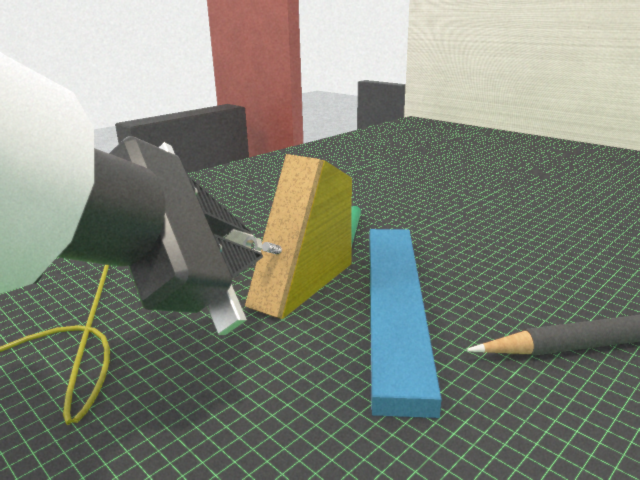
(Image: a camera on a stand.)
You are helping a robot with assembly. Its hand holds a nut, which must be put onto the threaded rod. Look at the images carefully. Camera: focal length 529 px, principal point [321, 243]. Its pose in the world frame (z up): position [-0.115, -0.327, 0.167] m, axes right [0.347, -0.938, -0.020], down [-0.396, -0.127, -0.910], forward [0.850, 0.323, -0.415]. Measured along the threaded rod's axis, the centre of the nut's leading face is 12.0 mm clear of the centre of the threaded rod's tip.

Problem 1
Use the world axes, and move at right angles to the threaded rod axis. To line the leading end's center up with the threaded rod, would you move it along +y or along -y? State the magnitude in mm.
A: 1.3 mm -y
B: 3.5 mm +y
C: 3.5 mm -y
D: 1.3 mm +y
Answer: D

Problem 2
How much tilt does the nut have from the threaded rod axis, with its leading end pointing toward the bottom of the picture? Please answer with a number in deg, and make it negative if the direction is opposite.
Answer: 0.0

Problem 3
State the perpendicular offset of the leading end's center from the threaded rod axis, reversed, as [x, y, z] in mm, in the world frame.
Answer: [1.1, 1.3, 1.3]

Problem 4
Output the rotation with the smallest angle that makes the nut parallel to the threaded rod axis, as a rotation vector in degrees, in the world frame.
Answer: [0, 0, 0]

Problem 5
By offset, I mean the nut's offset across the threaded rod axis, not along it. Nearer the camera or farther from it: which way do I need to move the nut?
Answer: Farther from it.

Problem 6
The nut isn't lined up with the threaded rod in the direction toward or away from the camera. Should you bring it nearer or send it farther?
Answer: Farther

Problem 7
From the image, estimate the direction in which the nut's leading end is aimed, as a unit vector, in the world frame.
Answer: [0.84, -0.18, -0.52]

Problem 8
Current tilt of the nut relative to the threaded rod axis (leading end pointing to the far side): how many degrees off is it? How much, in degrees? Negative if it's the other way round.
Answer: 0.0

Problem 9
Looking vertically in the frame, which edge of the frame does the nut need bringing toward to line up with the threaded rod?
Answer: The top edge

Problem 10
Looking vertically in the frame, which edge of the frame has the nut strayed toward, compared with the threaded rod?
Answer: The bottom edge
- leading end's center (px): [255, 246]
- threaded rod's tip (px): [265, 246]
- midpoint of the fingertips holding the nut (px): [251, 248]
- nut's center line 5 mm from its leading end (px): [250, 245]
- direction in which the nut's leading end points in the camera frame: [0.47, 0.16, 0.87]
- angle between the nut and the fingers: 0.0 degrees
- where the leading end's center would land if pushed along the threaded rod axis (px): [266, 249]
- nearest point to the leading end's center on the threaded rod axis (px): [253, 243]
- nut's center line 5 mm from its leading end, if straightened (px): [250, 245]
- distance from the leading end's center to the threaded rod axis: 2.1 mm
